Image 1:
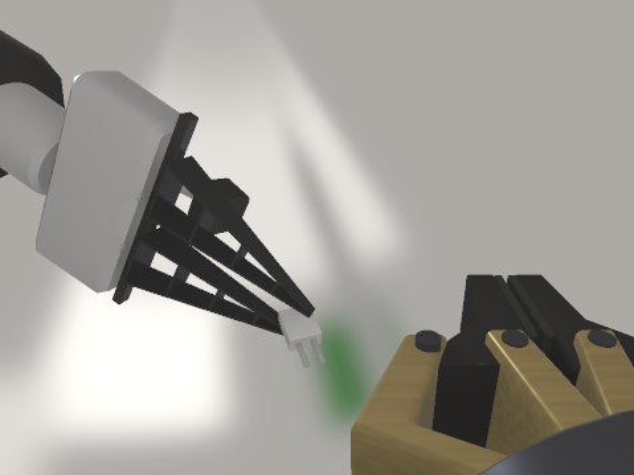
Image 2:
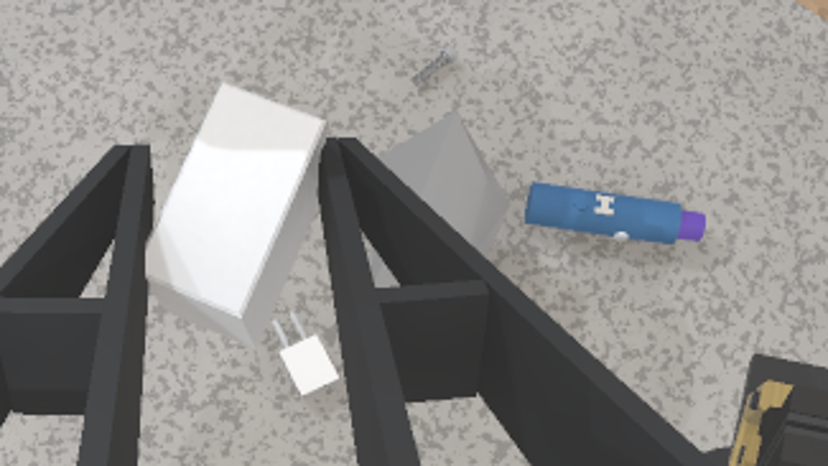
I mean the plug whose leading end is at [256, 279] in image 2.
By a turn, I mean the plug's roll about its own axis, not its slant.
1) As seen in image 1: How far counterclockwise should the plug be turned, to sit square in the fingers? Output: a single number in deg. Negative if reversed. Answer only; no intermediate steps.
-26
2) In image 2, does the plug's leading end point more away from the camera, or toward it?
away
